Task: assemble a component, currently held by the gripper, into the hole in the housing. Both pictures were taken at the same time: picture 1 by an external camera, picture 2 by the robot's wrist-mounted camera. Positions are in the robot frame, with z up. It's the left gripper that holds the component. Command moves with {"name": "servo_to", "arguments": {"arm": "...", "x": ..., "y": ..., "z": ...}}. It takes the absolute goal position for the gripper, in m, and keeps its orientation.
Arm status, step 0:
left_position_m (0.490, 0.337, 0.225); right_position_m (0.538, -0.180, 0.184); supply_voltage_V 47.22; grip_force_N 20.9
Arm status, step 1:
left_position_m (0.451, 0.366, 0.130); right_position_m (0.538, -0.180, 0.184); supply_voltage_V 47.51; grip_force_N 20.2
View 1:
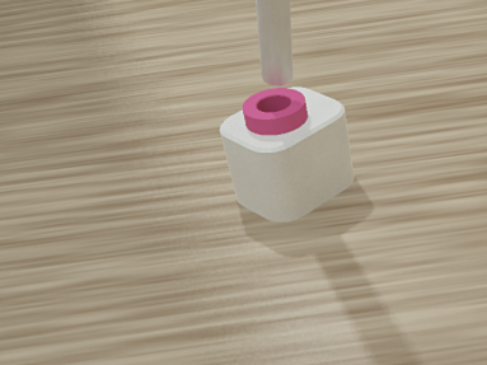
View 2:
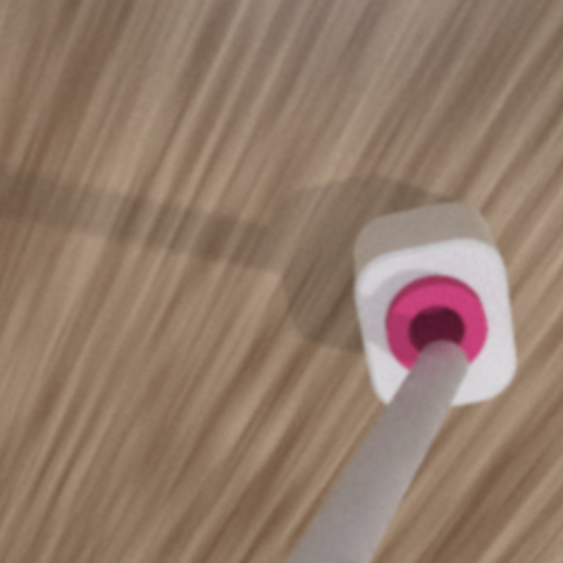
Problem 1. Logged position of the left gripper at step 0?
(0.490, 0.337, 0.225)
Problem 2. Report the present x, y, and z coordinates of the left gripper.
(0.451, 0.366, 0.130)
